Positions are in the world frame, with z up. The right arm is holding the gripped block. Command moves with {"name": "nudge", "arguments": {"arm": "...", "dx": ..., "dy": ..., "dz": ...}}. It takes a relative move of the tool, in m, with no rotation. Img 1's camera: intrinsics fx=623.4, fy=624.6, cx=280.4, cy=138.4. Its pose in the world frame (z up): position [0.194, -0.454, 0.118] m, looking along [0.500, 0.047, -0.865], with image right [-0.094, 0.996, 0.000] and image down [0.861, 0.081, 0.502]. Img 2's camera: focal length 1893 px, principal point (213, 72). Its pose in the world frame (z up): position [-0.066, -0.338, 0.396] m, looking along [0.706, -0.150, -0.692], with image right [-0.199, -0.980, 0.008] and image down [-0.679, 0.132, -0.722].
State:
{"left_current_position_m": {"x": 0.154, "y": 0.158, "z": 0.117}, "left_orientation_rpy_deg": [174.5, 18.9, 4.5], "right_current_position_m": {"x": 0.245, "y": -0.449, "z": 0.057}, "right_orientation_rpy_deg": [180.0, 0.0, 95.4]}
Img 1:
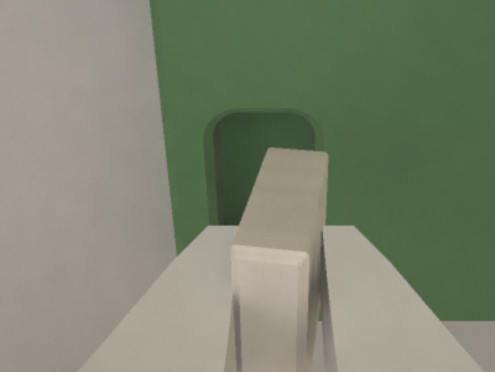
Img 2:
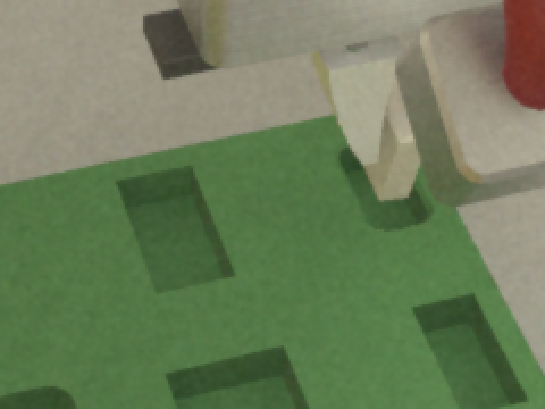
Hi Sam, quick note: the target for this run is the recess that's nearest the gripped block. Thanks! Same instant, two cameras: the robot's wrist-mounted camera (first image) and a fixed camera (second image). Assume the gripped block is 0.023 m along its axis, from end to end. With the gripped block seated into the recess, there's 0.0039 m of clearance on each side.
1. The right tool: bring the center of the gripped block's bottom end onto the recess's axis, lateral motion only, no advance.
{"name": "nudge", "arguments": {"arm": "right", "dx": 0.007, "dy": -0.004, "dz": 0.000}}
